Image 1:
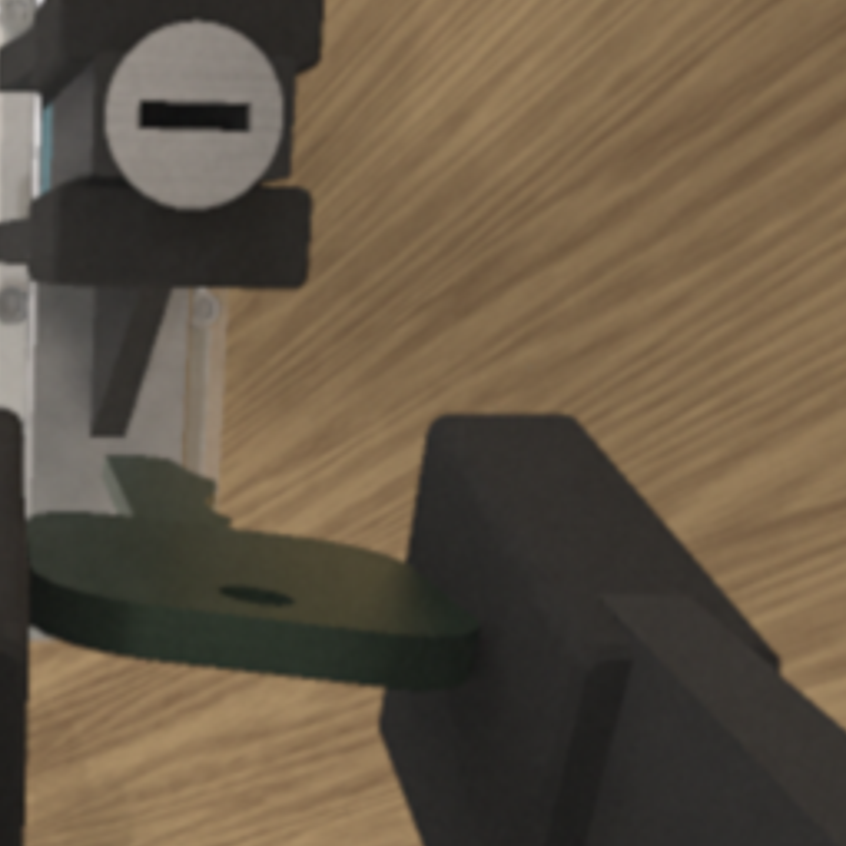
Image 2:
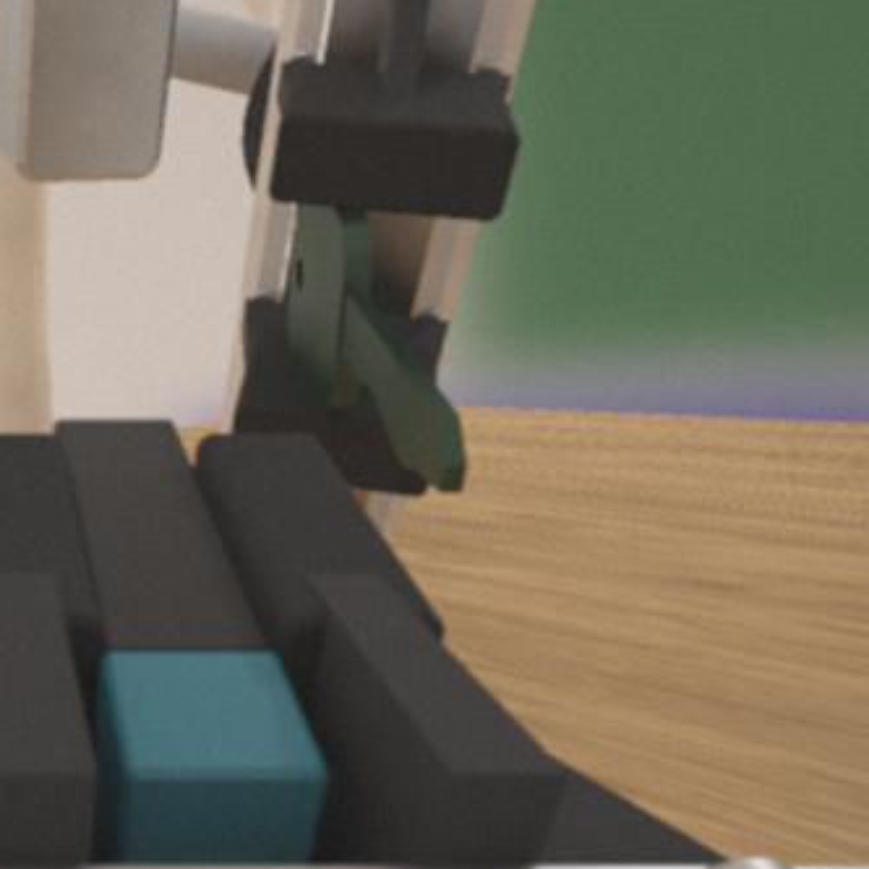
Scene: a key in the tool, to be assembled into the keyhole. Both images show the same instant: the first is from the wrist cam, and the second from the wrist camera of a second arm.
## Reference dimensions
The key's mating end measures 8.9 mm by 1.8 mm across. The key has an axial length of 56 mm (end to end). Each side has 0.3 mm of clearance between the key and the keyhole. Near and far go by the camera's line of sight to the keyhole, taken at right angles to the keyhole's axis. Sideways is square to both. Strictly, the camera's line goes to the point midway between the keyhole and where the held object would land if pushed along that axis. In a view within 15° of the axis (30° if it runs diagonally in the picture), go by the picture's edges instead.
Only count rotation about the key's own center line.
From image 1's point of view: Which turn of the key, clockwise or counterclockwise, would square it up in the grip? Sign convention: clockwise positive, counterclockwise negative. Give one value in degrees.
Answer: -6
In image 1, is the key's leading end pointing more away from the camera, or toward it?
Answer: Away
